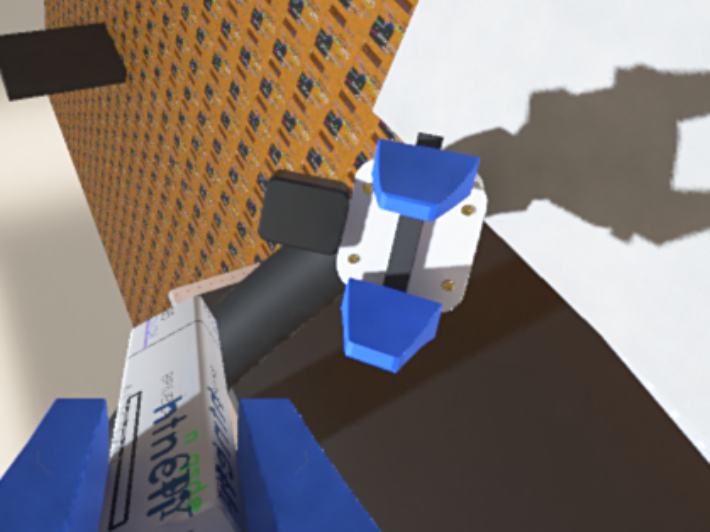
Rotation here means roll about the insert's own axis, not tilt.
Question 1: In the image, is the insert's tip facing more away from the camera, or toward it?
Away

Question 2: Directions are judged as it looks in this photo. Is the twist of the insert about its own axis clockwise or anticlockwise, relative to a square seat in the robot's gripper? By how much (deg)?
Anticlockwise, 30.9°

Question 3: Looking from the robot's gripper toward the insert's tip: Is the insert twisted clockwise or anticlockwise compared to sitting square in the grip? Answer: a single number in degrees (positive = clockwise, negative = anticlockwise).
-30.9
